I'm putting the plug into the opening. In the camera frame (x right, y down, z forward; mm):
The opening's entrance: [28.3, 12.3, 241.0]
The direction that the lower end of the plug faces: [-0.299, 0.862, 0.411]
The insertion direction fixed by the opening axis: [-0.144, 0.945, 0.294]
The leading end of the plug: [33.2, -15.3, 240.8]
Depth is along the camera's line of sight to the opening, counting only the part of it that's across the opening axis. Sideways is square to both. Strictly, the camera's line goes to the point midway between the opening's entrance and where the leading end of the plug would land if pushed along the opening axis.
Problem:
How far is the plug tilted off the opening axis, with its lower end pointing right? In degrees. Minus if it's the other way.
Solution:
-10
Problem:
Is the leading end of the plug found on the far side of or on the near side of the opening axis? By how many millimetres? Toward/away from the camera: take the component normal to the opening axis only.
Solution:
far side, 8.0 mm
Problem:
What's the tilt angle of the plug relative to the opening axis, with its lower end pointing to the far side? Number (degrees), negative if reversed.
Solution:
+6
